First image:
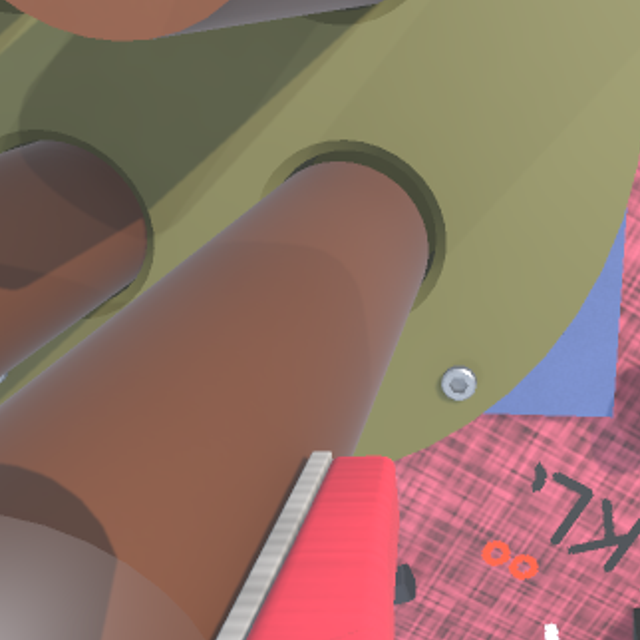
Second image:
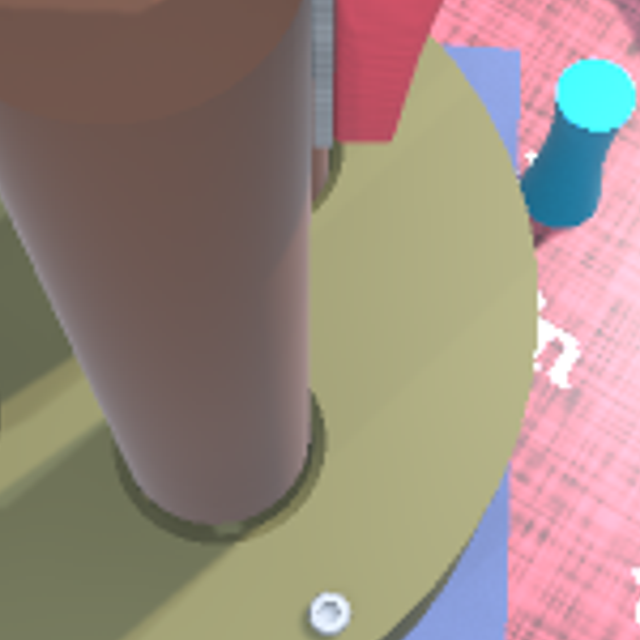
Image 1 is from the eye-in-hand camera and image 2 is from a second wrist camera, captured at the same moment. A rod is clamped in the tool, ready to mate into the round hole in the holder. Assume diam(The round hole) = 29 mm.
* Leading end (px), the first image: [345, 246]
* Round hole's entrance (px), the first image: [351, 238]
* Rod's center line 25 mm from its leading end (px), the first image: [312, 290]
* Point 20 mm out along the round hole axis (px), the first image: [325, 271]
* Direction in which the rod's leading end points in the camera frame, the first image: [-0.01, -0.42, 0.91]
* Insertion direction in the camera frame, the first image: [0.00, -0.42, 0.91]
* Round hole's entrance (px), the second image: [219, 440]
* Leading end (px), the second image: [216, 434]
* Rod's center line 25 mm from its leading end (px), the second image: [203, 376]
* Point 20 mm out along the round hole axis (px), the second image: [209, 397]
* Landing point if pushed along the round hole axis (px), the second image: [218, 442]
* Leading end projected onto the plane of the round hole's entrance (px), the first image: [350, 239]

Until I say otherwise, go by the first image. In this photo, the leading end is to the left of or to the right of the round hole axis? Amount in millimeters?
0 mm
